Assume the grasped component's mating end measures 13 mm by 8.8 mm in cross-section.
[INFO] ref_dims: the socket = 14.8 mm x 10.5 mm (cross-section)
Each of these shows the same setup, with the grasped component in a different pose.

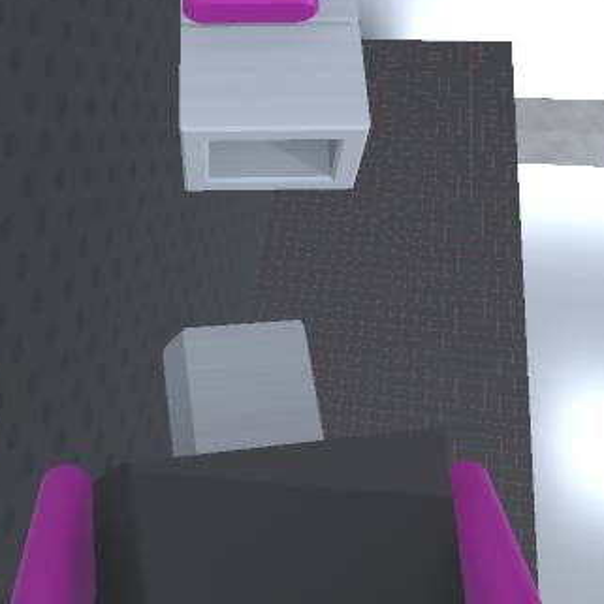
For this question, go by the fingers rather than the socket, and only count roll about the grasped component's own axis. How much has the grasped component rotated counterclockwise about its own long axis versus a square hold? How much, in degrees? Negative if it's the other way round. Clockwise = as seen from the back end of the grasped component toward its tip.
-17

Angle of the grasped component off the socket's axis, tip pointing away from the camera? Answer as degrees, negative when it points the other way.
-4

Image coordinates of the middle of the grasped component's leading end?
[231, 333]

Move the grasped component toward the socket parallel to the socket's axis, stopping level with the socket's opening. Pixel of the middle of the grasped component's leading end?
[227, 162]

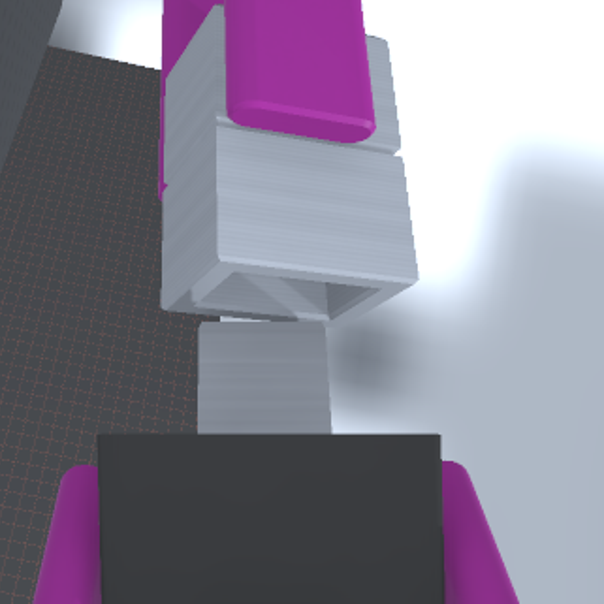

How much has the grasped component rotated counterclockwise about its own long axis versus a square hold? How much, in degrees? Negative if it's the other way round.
0

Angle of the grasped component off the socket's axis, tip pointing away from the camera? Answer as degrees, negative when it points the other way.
0

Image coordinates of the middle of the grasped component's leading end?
[260, 333]

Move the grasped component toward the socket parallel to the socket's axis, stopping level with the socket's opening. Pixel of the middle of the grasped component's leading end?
[259, 321]

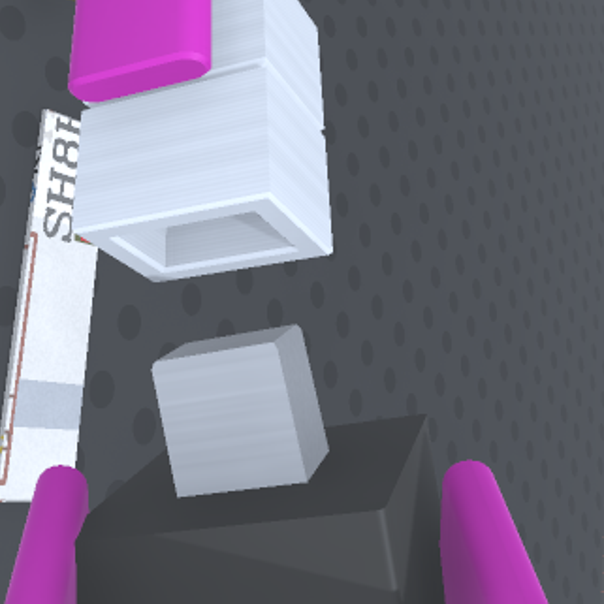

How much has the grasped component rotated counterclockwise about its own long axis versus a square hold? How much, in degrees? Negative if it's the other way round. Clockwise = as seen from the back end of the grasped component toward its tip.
+20

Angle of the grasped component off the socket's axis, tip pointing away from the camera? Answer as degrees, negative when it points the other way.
-24

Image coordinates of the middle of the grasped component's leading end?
[226, 342]

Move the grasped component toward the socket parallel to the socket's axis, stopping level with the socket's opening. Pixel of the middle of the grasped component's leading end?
[226, 261]

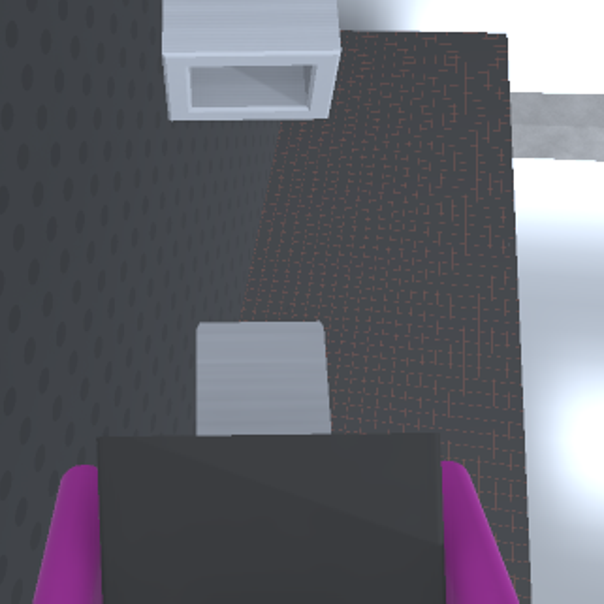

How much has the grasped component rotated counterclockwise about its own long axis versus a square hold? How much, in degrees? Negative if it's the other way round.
0

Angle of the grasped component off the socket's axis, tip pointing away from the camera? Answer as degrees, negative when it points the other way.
0

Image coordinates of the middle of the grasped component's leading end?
[258, 333]

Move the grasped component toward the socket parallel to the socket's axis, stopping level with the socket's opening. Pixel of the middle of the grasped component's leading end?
[250, 89]

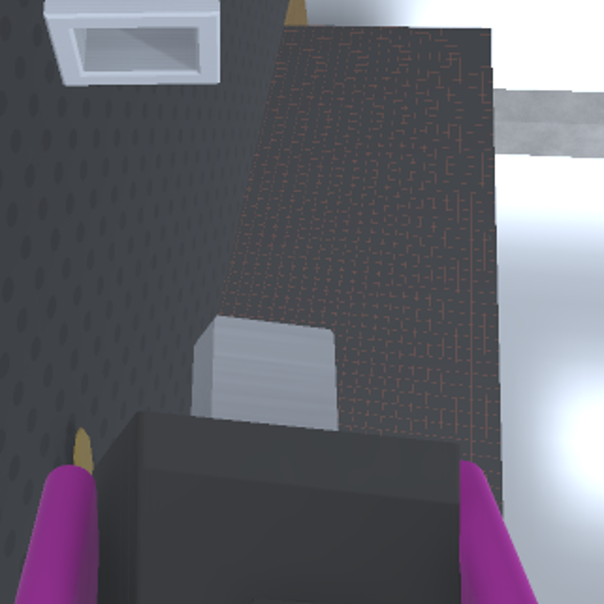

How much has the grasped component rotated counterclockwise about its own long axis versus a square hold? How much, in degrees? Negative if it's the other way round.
-15

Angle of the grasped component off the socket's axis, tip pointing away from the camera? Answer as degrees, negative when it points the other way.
+3

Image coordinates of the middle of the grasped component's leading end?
[262, 335]

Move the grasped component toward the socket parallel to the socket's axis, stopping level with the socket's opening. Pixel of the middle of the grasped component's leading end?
[252, 59]
